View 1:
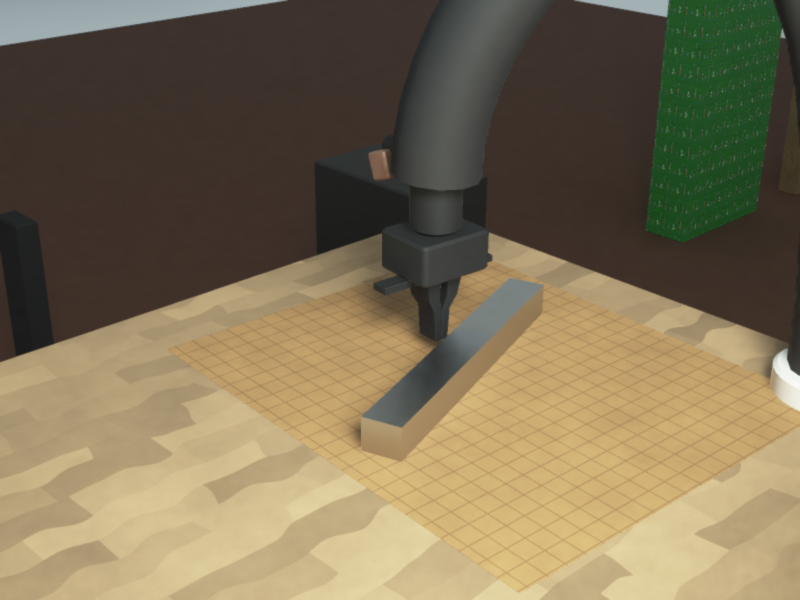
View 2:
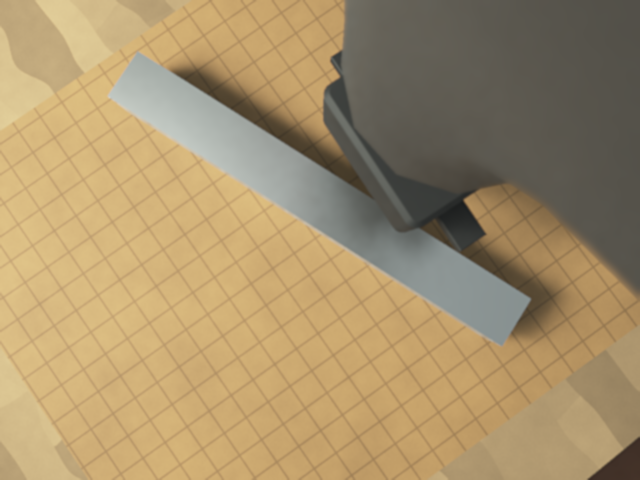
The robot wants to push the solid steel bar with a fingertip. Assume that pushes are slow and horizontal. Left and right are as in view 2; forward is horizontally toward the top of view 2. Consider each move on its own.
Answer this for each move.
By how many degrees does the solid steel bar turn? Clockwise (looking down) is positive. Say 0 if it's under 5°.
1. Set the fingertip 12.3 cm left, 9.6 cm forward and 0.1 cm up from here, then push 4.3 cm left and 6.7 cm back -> -17
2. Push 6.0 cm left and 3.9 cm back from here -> 20
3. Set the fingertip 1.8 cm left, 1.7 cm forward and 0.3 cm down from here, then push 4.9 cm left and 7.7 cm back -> 24
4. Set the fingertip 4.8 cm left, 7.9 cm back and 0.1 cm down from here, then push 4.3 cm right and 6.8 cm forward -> -22
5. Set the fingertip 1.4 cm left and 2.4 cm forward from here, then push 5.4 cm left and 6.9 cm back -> -15
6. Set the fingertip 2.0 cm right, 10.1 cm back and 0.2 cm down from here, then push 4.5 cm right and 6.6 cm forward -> -24
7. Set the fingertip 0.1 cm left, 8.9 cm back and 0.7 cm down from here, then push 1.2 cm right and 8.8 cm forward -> -29
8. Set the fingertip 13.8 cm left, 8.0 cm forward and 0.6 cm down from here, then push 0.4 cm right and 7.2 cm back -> -20
